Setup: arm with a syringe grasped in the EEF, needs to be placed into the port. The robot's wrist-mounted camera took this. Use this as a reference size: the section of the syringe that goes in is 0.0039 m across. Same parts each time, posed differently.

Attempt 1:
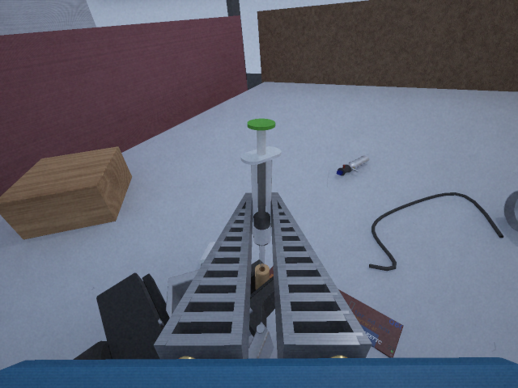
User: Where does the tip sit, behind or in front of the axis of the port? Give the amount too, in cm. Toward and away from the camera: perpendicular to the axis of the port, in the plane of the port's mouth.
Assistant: 0.0 cm
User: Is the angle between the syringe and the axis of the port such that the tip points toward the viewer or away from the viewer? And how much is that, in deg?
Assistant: 0 degrees
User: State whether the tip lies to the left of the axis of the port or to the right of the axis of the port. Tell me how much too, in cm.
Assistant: 0.0 cm
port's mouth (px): [262, 268]
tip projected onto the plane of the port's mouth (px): [262, 268]

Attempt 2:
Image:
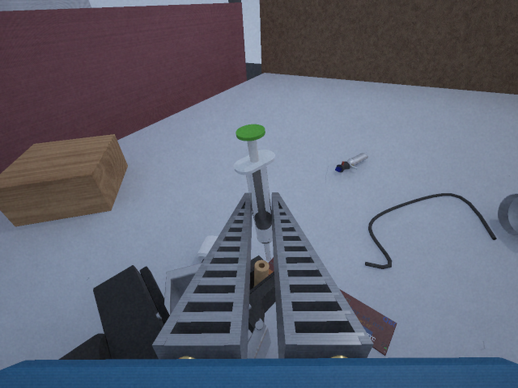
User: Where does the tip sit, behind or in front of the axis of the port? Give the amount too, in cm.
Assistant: behind, 0.5 cm
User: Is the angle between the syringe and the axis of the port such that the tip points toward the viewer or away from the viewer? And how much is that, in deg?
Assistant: away, 6 degrees
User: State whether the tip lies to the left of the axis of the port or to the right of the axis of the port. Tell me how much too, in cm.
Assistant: right, 0.4 cm
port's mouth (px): [261, 265]
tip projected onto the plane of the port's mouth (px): [268, 259]

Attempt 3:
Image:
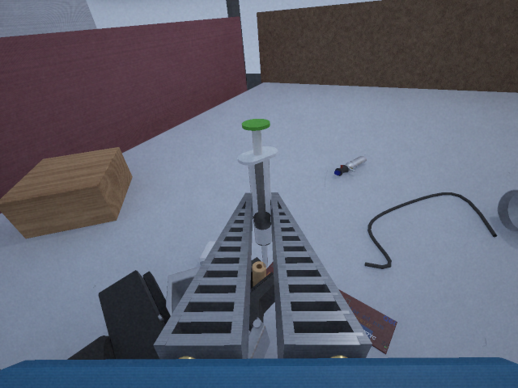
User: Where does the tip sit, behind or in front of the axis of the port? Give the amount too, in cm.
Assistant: in front, 0.4 cm
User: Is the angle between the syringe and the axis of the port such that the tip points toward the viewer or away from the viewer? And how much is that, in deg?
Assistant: 0 degrees
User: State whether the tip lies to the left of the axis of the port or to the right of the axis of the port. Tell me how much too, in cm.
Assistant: right, 0.4 cm
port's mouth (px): [259, 266]
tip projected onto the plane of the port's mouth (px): [265, 271]

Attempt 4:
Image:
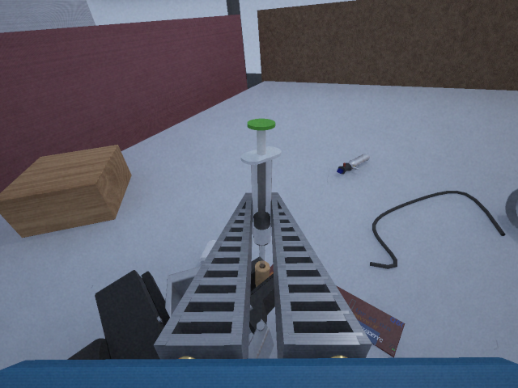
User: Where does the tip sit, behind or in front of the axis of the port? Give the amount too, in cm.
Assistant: 0.0 cm
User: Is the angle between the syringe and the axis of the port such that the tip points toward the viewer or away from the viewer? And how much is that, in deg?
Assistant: 0 degrees
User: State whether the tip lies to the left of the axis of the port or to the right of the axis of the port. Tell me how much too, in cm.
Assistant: 0.0 cm
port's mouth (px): [262, 266]
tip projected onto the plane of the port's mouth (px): [262, 265]

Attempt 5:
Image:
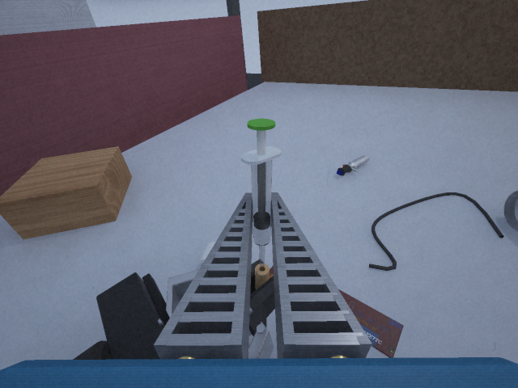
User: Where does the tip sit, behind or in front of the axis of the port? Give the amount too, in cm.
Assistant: 0.0 cm
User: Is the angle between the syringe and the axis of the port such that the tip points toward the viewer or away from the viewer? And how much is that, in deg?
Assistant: 0 degrees
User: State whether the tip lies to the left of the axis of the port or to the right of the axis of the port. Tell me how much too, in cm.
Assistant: 0.0 cm
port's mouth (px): [262, 268]
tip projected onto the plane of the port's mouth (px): [262, 268]
